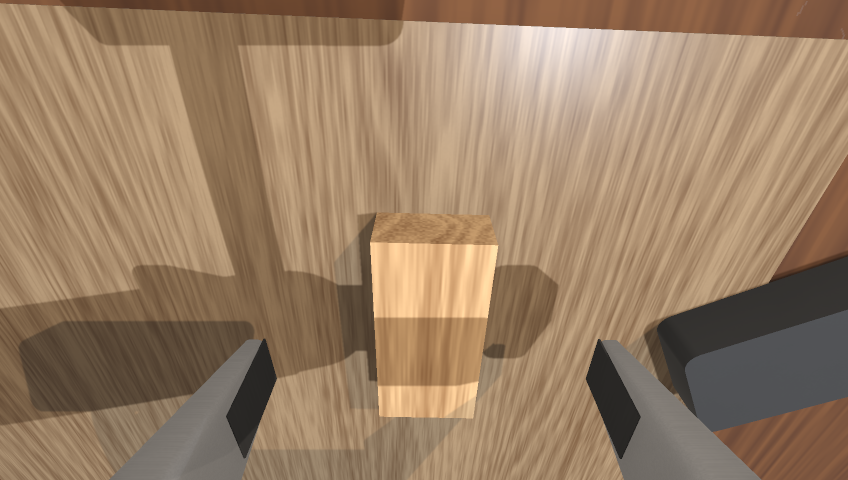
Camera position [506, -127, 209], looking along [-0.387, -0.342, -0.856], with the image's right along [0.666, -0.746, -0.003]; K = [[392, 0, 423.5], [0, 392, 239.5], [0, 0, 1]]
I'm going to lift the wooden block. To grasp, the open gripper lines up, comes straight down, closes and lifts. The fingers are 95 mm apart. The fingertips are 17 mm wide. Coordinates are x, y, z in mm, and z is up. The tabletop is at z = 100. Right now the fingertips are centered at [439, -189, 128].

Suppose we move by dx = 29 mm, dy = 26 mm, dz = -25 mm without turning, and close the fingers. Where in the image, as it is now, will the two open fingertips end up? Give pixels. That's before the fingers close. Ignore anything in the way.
[273, 204] and [590, 204]

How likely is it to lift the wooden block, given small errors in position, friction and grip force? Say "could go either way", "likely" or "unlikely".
likely

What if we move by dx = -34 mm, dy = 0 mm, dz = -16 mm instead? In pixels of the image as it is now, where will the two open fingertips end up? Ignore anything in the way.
[238, 373] and [497, 373]
